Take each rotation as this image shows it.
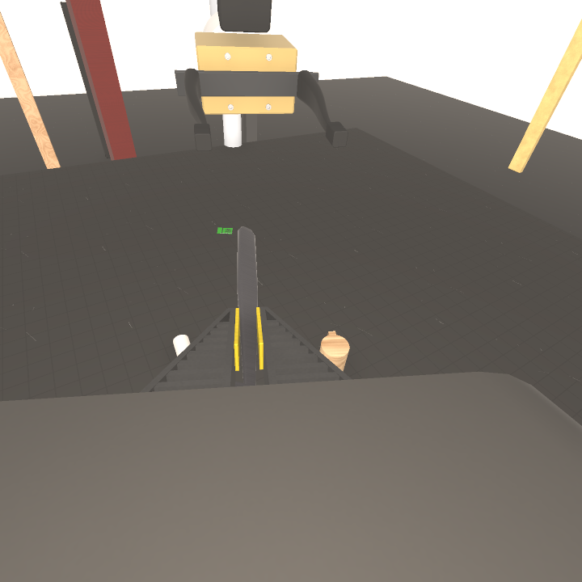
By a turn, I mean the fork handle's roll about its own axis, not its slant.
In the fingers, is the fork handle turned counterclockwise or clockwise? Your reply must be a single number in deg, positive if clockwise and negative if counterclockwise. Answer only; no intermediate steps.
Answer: 29
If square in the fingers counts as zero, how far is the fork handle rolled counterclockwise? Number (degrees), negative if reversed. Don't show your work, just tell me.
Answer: -29
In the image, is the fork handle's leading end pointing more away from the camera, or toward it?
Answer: Away
